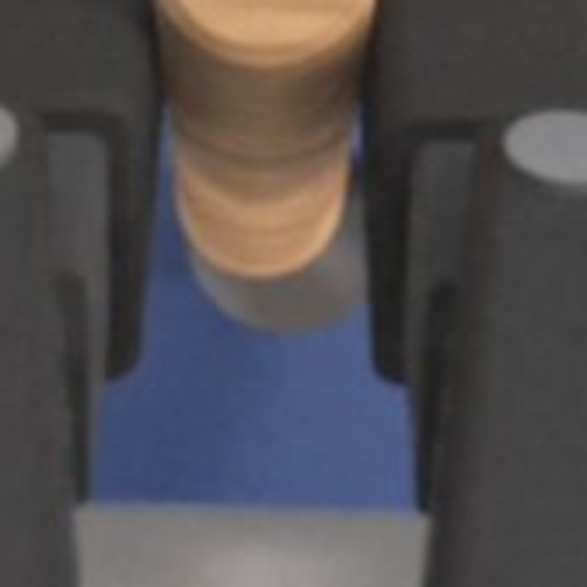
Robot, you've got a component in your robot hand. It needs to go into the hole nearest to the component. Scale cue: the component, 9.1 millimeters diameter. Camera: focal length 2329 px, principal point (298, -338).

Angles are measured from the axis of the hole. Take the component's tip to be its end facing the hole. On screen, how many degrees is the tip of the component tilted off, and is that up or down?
2°, down
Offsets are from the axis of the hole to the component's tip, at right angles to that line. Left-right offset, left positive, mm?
2 mm
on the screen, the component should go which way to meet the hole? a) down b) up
a
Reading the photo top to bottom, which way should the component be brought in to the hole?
Toward the bottom
